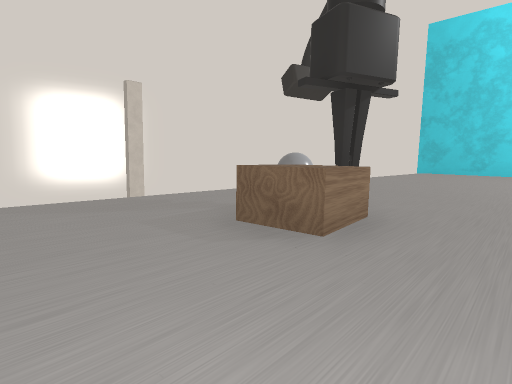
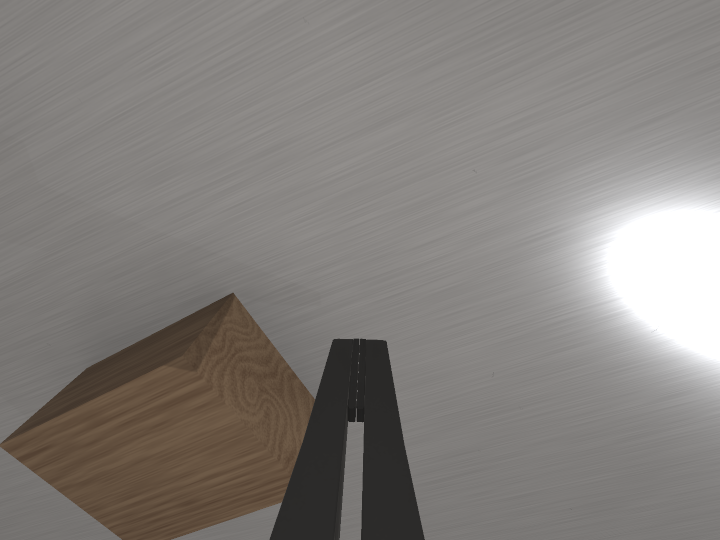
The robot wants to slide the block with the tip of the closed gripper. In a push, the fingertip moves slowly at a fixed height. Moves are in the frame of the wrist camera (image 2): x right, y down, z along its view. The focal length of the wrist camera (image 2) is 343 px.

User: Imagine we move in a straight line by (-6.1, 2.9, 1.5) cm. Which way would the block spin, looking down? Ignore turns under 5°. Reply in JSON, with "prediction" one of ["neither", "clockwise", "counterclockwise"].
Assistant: {"prediction": "neither"}

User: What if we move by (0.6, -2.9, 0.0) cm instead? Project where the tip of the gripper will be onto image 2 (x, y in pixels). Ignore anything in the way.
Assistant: (376, 258)

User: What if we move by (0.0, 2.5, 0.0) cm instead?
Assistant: (359, 420)

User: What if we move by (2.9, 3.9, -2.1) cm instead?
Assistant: (464, 503)
